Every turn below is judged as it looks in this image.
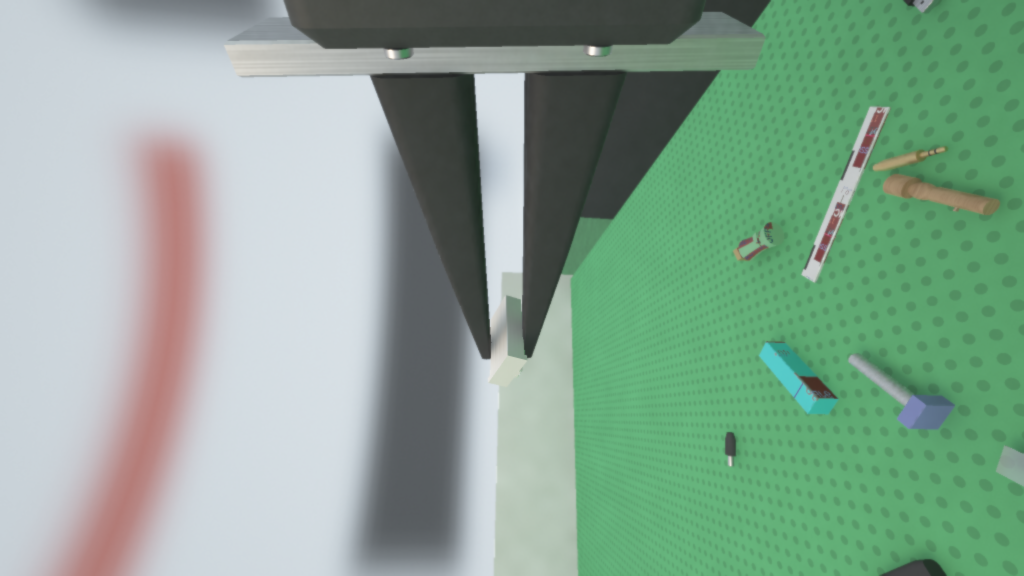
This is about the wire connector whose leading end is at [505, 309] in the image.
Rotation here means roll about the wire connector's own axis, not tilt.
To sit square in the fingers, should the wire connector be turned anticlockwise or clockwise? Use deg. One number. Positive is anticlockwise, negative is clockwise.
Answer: 25
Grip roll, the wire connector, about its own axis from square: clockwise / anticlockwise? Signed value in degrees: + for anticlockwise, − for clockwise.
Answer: -25
